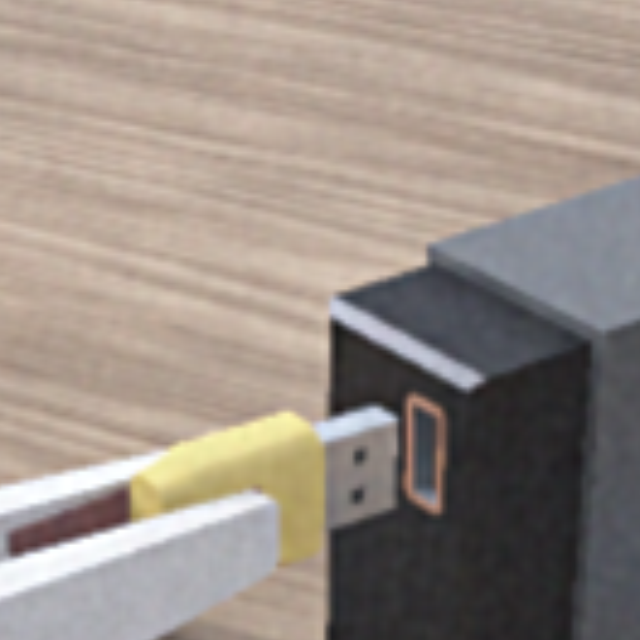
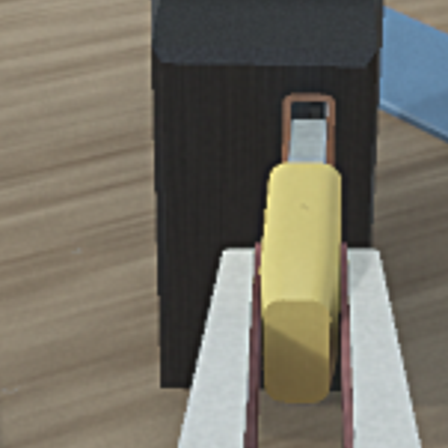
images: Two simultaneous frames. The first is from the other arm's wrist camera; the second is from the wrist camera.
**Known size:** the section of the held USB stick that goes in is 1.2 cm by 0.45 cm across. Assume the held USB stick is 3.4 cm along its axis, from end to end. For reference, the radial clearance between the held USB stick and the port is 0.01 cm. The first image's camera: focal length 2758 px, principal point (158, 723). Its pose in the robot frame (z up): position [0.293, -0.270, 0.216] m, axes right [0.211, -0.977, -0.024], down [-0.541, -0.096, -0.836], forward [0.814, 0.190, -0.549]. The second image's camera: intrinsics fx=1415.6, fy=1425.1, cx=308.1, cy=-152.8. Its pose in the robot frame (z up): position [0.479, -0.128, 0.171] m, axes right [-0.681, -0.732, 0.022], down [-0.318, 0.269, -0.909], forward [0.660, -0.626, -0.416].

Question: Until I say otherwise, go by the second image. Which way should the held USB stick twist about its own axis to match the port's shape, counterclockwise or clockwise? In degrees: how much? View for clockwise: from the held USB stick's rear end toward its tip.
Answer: 1 degree clockwise
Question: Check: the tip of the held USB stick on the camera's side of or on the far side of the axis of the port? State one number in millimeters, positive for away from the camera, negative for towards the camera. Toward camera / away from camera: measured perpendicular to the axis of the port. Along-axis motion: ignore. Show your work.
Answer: The second image: tip at (309, 158), port at (308, 139)
The first image: tip at (386, 456), port at (424, 454)
Let g be the gap along the axis, d the offset away from the second image's camera, and s the offset to the right in the second image
s ≈ 0.1 mm
In the second image it looks 2.3 mm out along the axis: 0.59 g + 0.81 d = 2.3
In the first image it looks -1.3 mm across the axis (down is positive): 0.84 d + 0.55 s = -1.3
Solving: g = 6.1 mm, d = -1.6 mm
=> -1.6
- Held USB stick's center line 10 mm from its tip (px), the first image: (318, 478)
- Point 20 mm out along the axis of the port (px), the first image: (293, 502)
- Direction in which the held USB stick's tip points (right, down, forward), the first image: [0.84, -0.30, 0.45]
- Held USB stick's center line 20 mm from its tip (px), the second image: (302, 263)
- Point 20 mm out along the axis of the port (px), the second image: (308, 241)
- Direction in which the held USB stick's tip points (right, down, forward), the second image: [0.04, -0.40, 0.91]
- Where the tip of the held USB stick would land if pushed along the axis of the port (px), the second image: (309, 129)
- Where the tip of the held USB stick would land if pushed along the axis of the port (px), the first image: (425, 442)
